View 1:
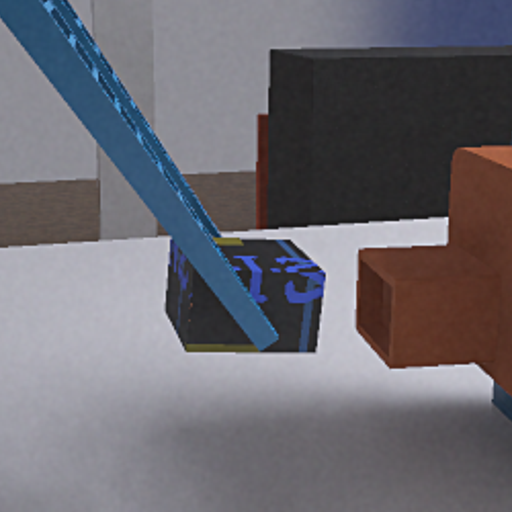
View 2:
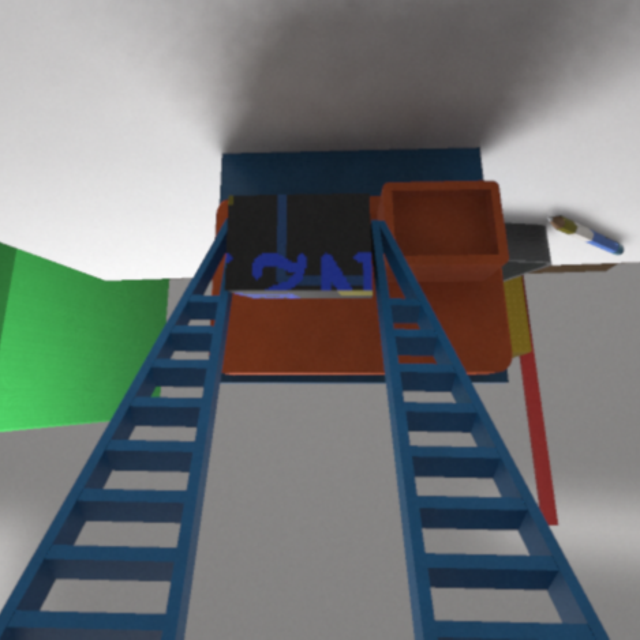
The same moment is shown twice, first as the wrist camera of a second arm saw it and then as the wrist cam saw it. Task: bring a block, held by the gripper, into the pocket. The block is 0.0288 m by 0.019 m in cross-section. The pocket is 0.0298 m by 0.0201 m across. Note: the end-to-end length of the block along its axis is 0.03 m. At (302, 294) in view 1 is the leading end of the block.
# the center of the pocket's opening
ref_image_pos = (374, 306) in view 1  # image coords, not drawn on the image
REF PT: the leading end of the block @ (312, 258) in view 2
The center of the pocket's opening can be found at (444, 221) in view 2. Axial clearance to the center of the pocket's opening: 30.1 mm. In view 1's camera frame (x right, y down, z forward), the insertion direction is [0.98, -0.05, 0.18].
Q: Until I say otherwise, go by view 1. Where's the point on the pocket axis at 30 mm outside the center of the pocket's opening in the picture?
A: (269, 311)
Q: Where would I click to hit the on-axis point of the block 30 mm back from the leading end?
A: (178, 291)
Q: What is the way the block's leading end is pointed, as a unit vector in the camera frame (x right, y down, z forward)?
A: [0.97, 0.03, 0.26]
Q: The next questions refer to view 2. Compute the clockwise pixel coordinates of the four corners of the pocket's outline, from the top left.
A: (391, 190), (490, 189), (499, 254), (395, 255)
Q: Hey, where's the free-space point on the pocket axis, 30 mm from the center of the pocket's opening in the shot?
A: (463, 190)
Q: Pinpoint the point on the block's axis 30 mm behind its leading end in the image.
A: (297, 241)
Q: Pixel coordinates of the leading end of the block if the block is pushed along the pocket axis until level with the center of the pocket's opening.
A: (316, 279)
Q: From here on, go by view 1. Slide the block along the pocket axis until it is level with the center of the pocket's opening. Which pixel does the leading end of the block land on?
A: (423, 288)
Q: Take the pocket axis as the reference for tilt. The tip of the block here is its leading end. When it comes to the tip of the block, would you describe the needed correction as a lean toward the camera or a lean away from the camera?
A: Toward
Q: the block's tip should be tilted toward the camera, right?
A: yes
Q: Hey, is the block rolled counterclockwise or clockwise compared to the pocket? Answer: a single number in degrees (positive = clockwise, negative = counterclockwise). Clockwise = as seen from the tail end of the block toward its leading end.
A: 1
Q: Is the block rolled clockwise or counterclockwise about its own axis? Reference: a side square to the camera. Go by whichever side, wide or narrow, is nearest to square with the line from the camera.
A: Clockwise
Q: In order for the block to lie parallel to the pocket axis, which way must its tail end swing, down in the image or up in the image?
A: Down
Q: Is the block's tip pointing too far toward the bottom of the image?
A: Yes
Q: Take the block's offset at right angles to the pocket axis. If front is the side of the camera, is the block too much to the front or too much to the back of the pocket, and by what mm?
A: Too much to the front, 41.7 mm.
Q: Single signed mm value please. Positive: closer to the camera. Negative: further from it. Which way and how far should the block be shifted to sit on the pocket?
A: -41.7
